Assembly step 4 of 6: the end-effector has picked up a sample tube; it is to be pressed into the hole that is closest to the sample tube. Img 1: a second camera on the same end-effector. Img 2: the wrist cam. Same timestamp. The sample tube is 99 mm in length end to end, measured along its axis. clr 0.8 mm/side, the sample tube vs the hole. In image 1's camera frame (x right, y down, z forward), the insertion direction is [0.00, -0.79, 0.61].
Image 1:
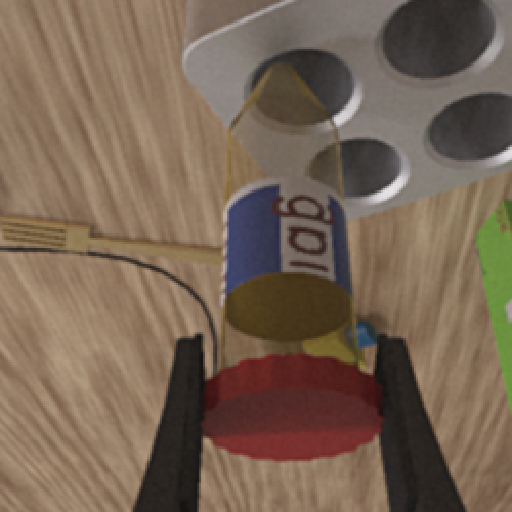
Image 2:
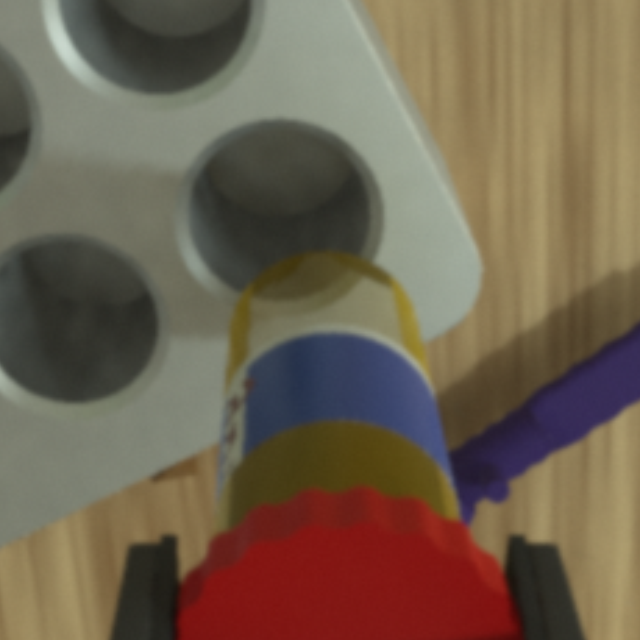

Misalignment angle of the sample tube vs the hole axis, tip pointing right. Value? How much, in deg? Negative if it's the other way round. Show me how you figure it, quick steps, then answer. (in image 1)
Tip at (280, 72)
50 mm back along its center line: (285, 219)
If it were straight, that would be at (285, 222)
The difference has a component of 0.3 px right
At about 4.41 px/mm, that's 0.3 / 4.41 = 0.1 mm
Its rear end leans asin(0.1 / 50) = 0° that way
Answer: 0
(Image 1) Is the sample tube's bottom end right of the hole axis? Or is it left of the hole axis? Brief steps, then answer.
Tip at (280, 72), hole at (302, 94)
Gap along the axis ≈ 0.5 mm
Pushed straight in, it lands at (280, 71)
Its miss has a component of 21.2 px left
Scale that way ≈ 3.67 px/mm
Offset = 21.2 / 3.67 = 5.8 mm
Answer: left
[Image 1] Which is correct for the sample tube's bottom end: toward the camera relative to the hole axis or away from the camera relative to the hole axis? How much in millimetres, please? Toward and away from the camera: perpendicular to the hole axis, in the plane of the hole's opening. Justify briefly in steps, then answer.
Image 1: tip at (280, 72), hole at (302, 94)
Image 2: tip at (319, 273), hole at (279, 220)
Let g be the gap along the axis, d the offset away from image 1's camera, and s the offset to the right in image 1
s ≈ -5.8 mm
In image 1 it looks -6.2 mm out along the axis: 0.69 g + 0.72 d + 0.01 s = -6.2
In image 2 it looks 8.3 mm out along the axis: 0.33 g - 0.94 d + 0.06 s = 8.3
Solving: g = 0.5 mm, d = -9.0 mm
Answer: toward, 9.0 mm
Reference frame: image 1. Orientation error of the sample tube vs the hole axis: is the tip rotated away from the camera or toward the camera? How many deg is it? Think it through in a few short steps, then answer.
If it were straight, the sample tube would be seen about 42° from end-on
It's seen about 41° from end-on
Its rear end leans 42 - 41 = 1° toward the camera, so its tip points away from the camera
Answer: away, 1°
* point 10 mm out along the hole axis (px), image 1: (304, 120)
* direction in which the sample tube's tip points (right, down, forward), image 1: [0.00, -0.78, 0.63]
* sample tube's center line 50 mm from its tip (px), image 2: (329, 425)
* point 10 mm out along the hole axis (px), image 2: (279, 243)
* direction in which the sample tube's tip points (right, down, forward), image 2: [0.00, -0.41, 0.91]
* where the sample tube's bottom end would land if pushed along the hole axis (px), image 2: (319, 271)
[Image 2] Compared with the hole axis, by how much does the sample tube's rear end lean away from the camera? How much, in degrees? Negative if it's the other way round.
1
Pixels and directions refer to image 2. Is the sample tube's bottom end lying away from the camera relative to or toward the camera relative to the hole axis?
away
